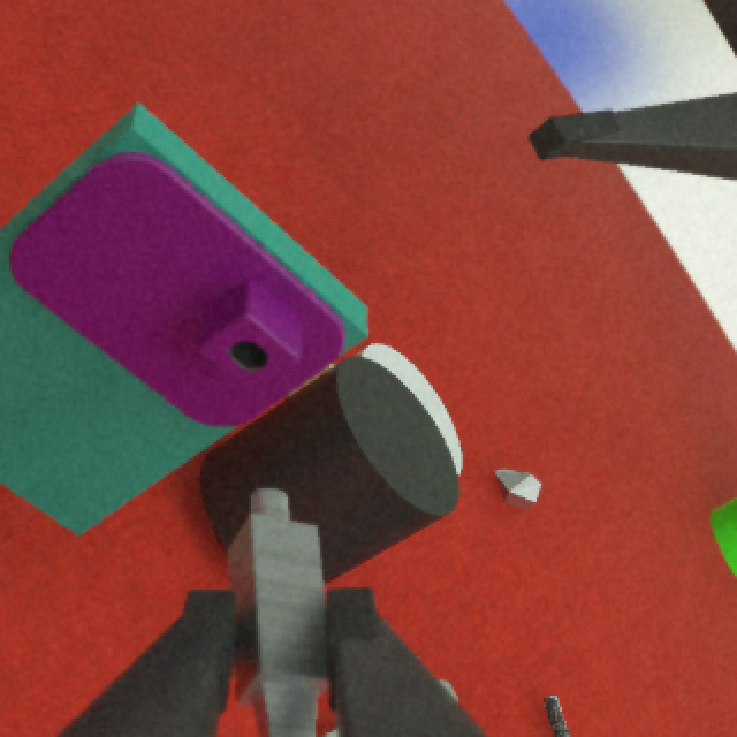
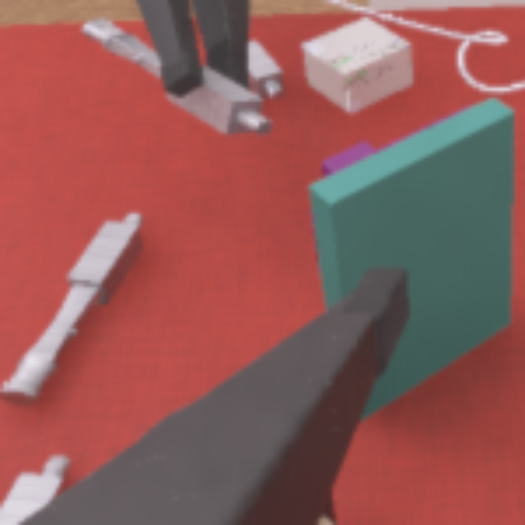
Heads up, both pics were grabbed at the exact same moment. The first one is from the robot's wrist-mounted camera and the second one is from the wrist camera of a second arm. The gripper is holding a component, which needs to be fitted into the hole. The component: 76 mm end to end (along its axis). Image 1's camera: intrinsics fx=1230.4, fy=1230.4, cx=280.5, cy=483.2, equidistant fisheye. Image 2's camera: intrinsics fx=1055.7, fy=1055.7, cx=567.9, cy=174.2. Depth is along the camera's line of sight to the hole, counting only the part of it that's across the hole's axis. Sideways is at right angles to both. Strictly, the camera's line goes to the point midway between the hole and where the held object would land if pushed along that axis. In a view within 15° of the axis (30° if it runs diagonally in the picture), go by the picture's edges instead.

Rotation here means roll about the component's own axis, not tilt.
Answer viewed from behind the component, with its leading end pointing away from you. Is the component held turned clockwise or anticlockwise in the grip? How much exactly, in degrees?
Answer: 24° clockwise
